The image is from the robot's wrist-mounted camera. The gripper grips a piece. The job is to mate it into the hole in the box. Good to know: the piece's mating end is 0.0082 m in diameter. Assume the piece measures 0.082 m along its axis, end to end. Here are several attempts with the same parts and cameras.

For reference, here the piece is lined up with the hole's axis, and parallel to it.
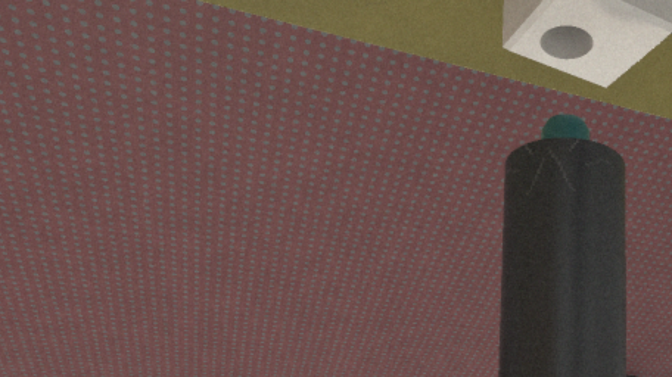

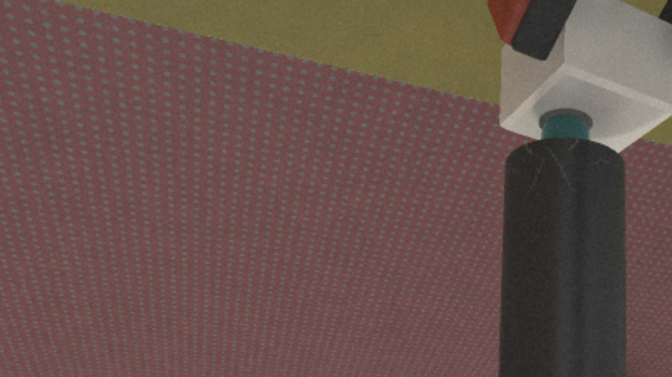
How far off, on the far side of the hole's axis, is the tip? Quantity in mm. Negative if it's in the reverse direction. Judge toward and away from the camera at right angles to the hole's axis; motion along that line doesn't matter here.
0.2
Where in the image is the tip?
(565, 124)

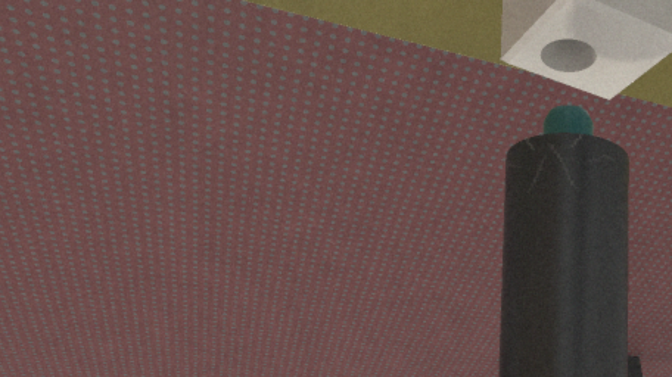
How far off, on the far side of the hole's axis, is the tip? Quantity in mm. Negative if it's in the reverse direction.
1.9
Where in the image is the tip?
(568, 114)

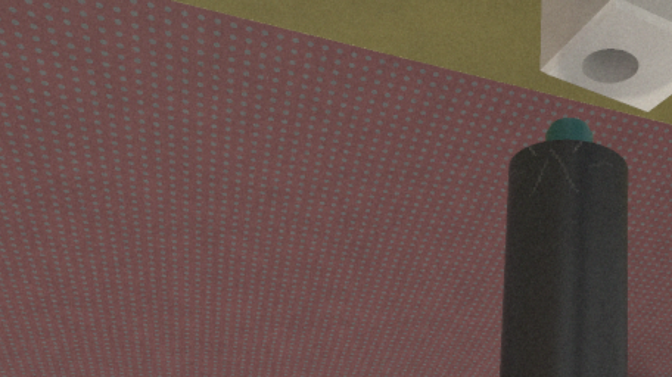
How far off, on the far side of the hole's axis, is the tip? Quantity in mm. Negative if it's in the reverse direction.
8.4
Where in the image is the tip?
(569, 128)
